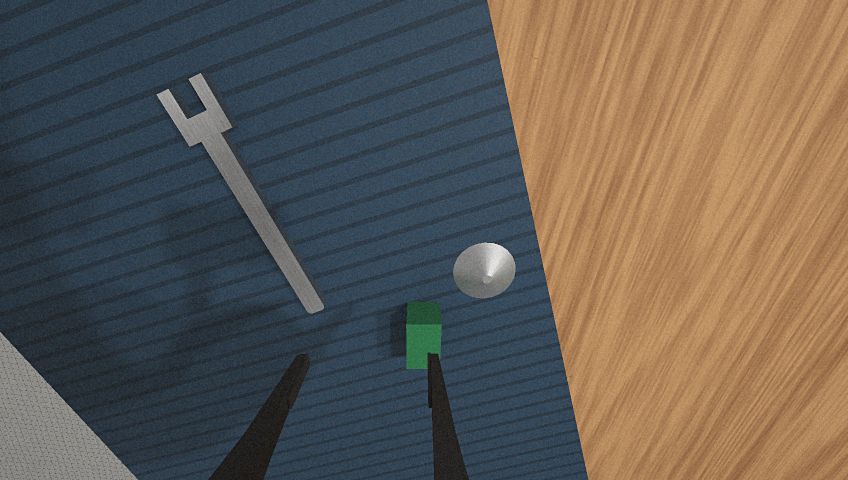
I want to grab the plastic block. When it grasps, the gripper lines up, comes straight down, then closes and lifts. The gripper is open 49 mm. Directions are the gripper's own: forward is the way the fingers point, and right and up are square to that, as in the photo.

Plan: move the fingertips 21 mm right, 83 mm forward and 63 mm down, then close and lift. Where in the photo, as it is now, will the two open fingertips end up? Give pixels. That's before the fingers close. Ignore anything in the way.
[385, 348] and [455, 348]

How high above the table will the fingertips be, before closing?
31 mm

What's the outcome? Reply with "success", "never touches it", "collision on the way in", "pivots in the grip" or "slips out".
never touches it
